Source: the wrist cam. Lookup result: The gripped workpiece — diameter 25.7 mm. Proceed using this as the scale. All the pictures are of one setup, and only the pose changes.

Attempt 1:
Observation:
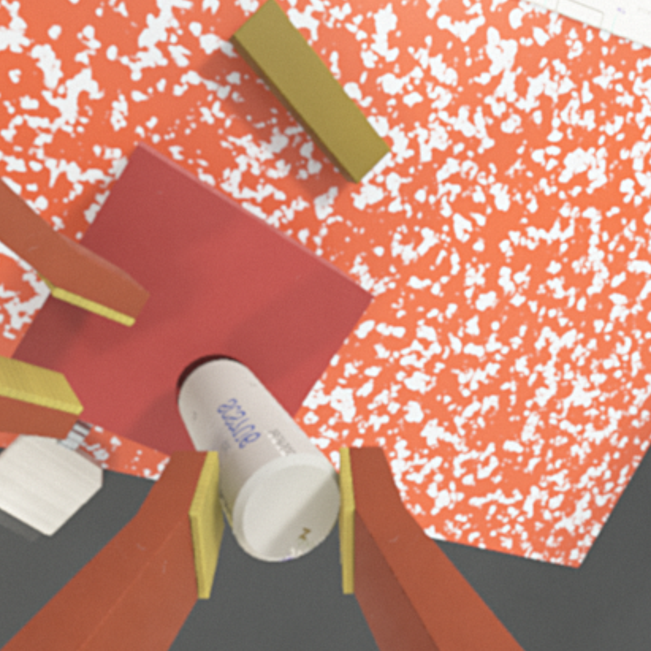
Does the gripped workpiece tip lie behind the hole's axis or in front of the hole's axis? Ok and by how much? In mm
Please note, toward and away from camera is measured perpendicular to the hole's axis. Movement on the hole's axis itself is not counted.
2.1 mm in front
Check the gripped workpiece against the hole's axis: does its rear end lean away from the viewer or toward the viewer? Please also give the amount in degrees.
2.7 degrees toward
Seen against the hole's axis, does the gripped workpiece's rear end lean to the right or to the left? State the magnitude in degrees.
7.7 degrees right
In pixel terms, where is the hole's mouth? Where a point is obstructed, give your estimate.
(214, 389)

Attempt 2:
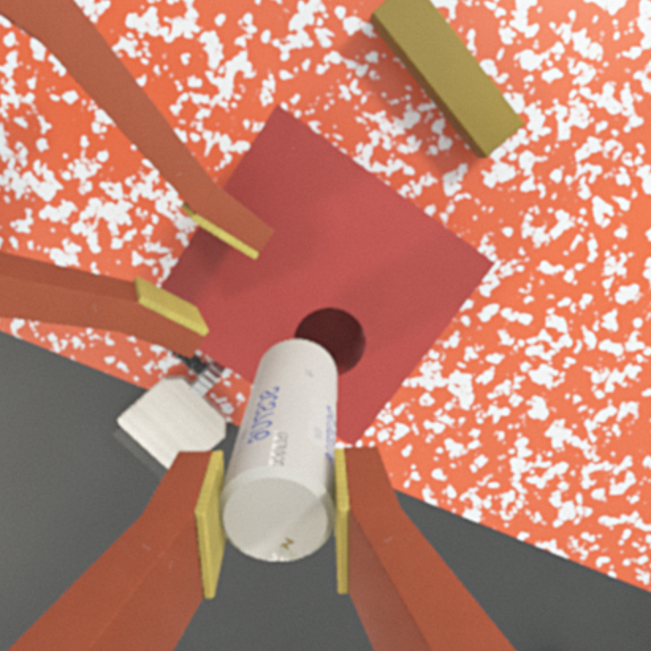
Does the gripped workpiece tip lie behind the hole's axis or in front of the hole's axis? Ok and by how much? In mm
5.0 mm behind
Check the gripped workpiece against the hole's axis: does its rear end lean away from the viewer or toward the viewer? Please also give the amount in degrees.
6.1 degrees away
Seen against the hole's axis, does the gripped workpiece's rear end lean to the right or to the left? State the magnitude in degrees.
2.4 degrees left
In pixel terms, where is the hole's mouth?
(329, 342)

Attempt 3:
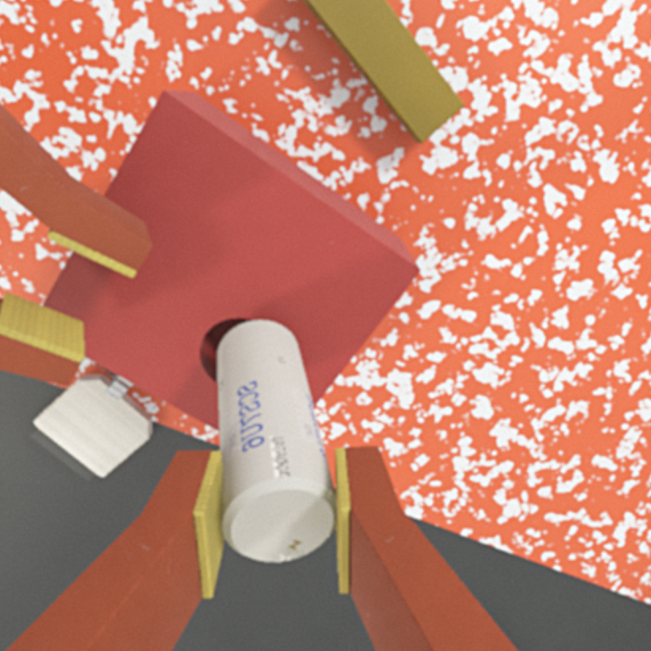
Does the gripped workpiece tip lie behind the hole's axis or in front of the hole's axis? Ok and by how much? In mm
3.7 mm in front
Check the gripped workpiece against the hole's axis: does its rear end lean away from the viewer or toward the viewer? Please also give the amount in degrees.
6.0 degrees away
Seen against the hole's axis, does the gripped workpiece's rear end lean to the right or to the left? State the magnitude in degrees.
11.1 degrees right
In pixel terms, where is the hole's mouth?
(239, 355)

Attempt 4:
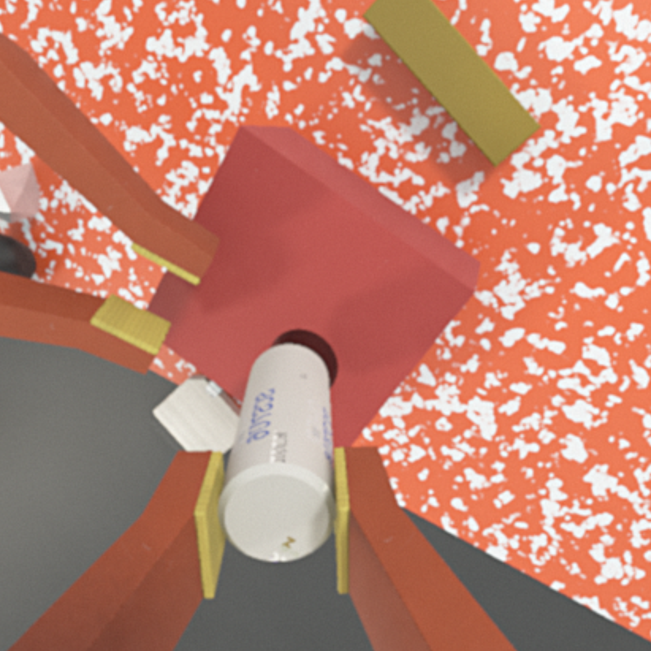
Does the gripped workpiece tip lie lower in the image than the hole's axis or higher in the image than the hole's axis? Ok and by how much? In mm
0.0 mm
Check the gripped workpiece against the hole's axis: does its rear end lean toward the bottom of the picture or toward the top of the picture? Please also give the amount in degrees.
1.2 degrees down
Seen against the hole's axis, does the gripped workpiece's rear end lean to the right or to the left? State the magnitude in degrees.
18.0 degrees right
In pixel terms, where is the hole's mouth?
(302, 364)

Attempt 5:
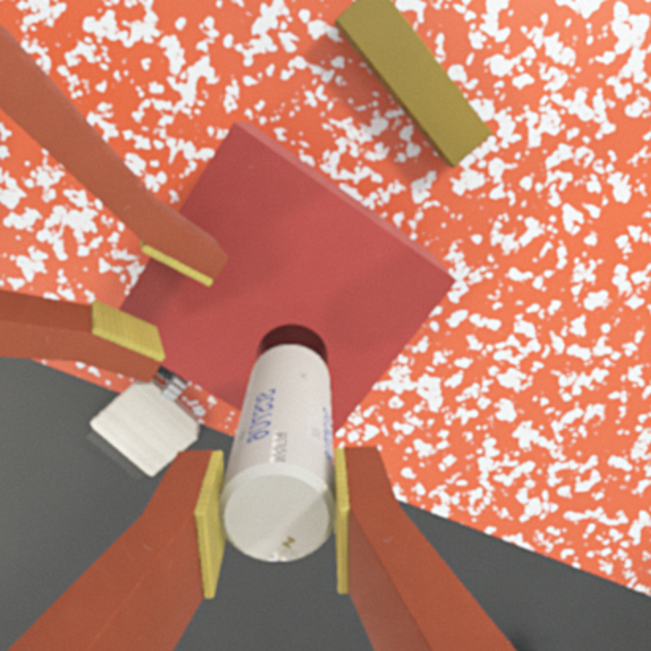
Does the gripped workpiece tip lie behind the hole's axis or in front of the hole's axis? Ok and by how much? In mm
0.0 mm
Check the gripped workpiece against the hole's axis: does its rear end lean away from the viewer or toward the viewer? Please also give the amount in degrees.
0.0 degrees
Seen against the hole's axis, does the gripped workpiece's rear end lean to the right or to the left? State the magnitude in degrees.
0.3 degrees left
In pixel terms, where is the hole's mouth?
(292, 357)

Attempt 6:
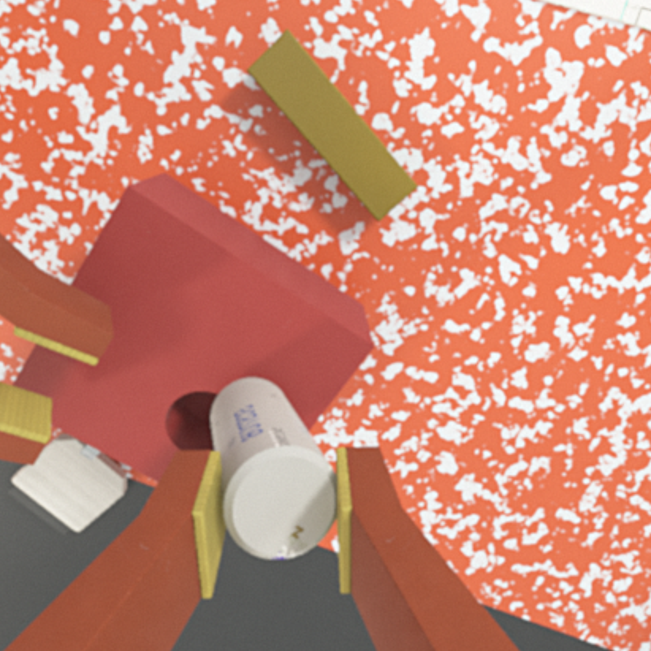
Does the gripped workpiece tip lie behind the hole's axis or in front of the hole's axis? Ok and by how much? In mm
10.9 mm in front
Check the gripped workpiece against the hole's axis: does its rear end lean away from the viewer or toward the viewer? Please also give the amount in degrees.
15.2 degrees toward
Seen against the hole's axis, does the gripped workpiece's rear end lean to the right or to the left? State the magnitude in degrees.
8.3 degrees right
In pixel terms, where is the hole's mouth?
(203, 425)
